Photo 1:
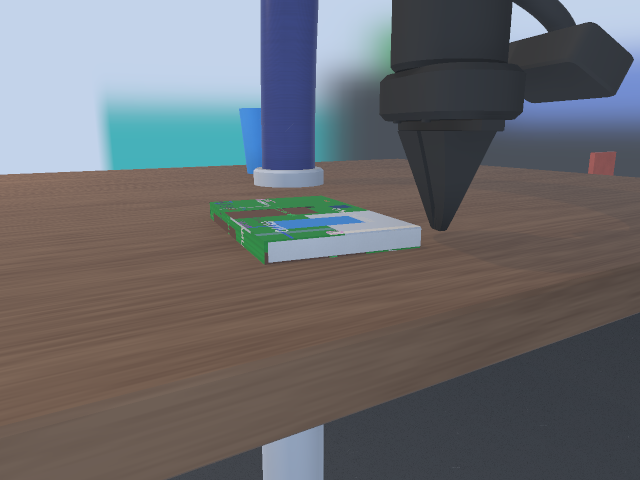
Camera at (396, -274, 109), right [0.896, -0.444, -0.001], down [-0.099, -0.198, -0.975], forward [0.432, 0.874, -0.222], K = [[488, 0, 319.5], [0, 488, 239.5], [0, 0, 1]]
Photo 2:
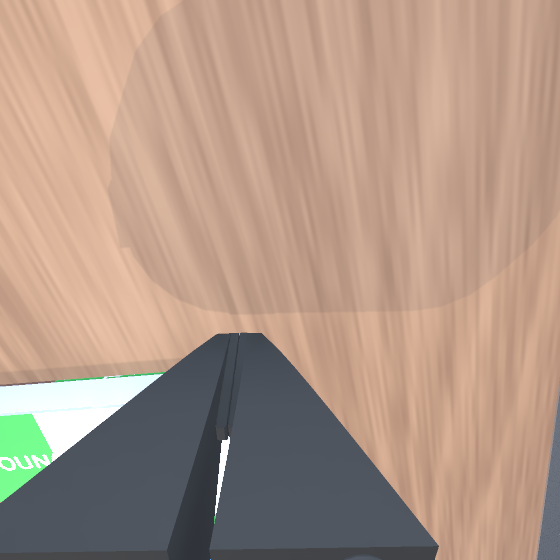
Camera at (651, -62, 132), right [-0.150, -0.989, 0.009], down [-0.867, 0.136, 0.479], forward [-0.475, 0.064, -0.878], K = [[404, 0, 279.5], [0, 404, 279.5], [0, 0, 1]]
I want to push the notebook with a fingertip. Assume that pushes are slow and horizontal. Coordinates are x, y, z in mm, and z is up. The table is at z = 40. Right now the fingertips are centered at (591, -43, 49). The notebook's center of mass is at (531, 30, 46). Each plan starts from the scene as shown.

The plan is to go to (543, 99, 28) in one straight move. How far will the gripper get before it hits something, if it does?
About 31 mm

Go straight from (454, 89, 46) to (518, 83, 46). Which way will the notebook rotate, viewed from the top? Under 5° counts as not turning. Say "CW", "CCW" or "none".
CW

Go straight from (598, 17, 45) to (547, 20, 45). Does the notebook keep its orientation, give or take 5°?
No

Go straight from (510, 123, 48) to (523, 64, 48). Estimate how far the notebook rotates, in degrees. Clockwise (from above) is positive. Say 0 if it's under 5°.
0

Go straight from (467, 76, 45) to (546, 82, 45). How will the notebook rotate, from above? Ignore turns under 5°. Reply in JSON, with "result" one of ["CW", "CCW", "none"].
{"result": "CW"}

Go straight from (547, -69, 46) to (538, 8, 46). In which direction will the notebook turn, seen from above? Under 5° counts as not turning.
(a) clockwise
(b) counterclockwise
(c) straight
c
